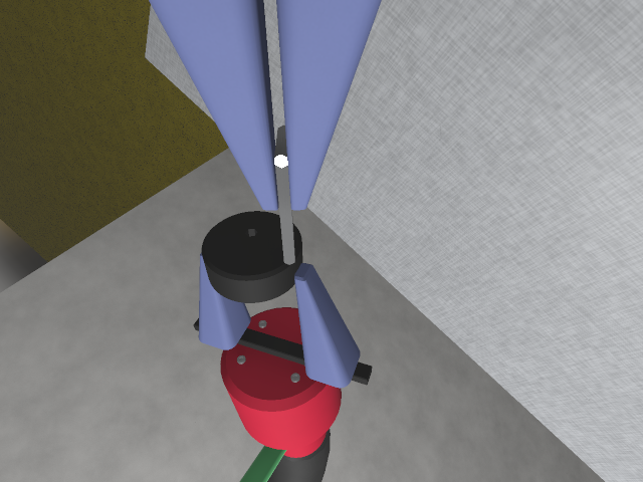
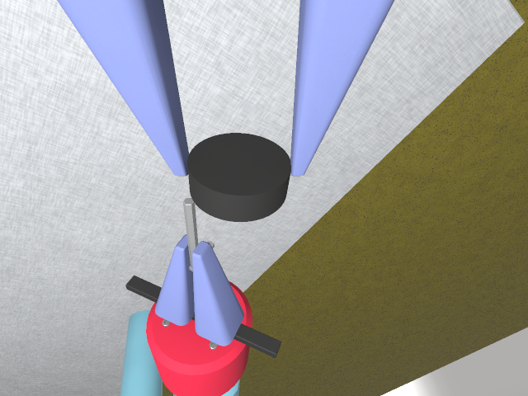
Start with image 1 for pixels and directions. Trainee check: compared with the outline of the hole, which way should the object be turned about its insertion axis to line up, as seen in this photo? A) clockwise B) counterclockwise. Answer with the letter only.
A

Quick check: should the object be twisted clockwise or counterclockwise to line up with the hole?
clockwise

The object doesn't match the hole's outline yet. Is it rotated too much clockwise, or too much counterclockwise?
It's rotated too much counterclockwise.

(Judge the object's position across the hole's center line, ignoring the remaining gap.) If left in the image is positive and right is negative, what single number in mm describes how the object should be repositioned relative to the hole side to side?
+14.8 mm

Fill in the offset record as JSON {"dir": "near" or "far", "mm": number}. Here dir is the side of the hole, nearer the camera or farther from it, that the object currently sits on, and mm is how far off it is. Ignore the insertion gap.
{"dir": "near", "mm": 22.6}

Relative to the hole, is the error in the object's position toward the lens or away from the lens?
Toward the lens
